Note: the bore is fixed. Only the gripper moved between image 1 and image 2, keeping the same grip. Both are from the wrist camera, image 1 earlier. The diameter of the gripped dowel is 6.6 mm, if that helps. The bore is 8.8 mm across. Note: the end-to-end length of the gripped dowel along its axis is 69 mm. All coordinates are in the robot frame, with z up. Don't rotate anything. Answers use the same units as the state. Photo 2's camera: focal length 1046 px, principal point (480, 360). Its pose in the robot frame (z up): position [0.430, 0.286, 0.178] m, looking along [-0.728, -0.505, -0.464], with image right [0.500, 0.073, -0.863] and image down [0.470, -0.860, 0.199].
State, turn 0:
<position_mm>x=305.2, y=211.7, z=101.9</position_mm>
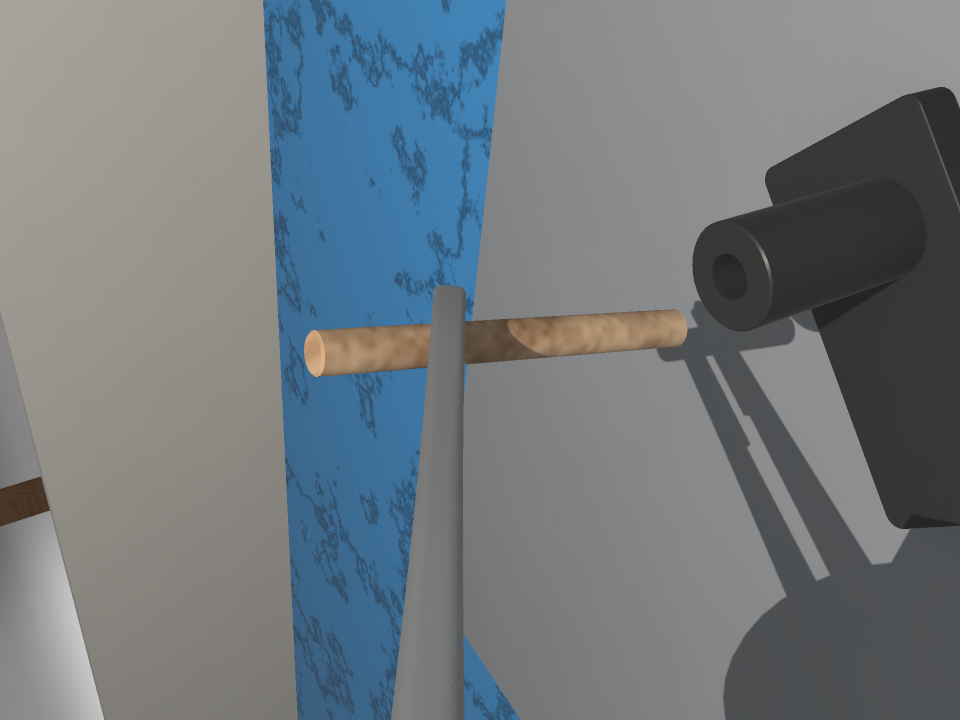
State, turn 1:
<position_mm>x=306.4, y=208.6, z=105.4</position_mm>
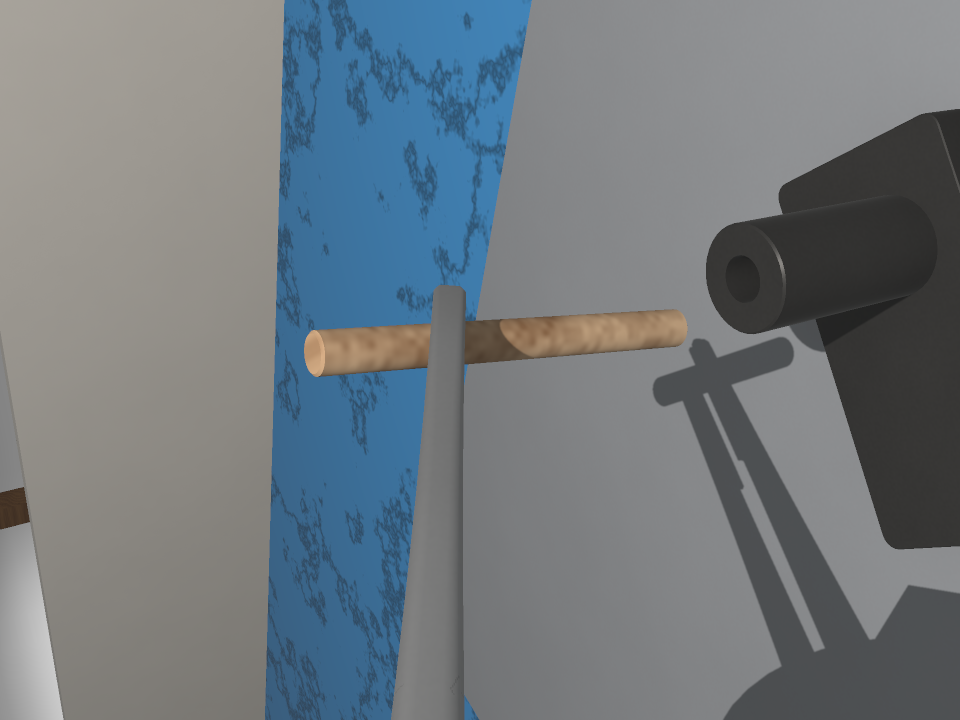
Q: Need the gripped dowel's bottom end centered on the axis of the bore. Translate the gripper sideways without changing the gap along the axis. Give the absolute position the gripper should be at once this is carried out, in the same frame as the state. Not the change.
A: x=305.6, y=215.1, z=105.4
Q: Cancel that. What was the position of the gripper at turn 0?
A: x=305.2, y=211.7, z=101.9
